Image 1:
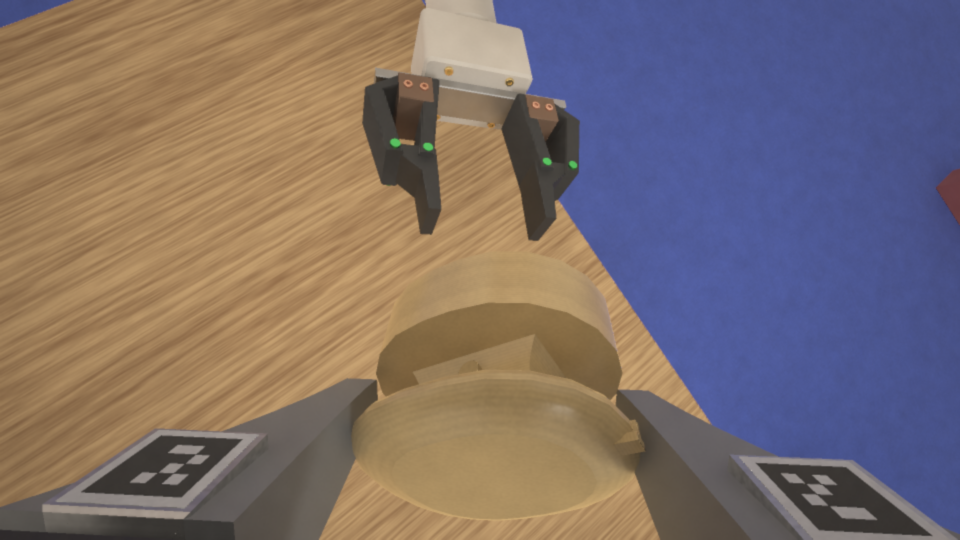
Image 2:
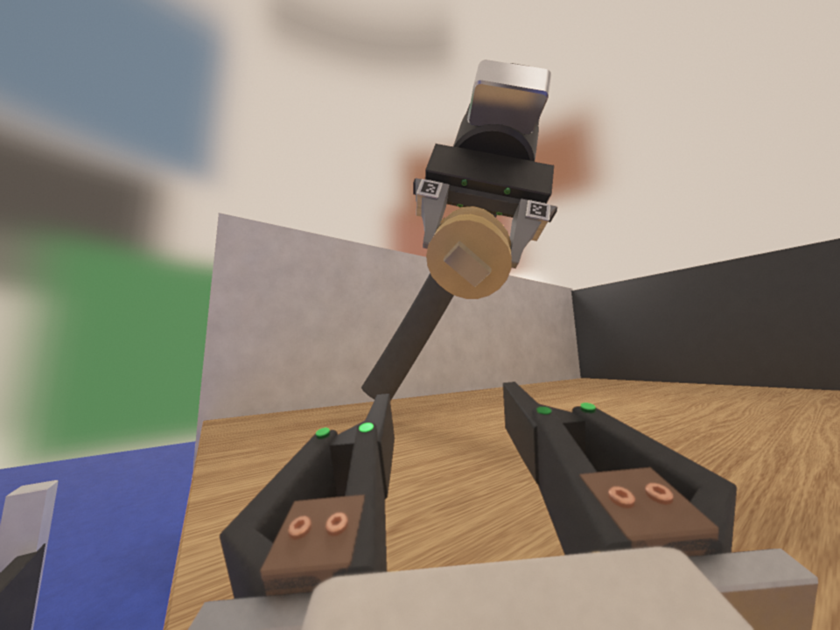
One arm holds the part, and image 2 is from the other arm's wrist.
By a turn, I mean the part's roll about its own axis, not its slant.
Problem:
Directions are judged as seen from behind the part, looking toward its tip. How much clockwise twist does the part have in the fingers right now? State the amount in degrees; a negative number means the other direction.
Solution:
-29
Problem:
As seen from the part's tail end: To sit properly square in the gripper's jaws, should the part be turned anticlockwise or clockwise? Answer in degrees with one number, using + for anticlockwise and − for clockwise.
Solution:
-29
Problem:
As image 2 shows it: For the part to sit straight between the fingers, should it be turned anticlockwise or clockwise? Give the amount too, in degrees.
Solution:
29° anticlockwise
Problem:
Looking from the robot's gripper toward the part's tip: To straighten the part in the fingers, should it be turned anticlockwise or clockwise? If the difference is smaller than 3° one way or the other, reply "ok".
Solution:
Clockwise
